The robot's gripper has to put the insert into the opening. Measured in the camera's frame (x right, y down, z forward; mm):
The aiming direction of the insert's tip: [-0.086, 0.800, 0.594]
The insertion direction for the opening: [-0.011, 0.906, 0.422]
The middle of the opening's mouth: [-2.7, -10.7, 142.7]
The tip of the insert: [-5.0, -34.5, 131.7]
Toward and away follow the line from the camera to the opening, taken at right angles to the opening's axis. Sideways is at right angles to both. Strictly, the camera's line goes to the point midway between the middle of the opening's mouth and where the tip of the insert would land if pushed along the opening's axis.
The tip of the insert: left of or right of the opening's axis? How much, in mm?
Left, 3 mm
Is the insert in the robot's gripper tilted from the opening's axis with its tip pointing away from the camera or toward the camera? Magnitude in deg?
Away, 12°
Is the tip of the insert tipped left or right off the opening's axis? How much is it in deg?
Left, 4°
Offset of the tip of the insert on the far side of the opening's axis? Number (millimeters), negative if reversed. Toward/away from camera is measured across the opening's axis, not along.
0
